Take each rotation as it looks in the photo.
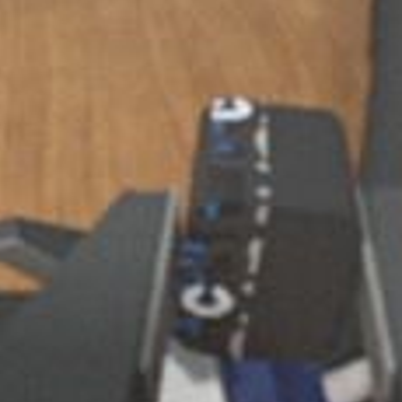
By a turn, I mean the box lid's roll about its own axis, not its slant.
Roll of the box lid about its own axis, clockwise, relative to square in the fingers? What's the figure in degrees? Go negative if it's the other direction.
8
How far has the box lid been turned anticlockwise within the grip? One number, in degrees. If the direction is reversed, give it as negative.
-8
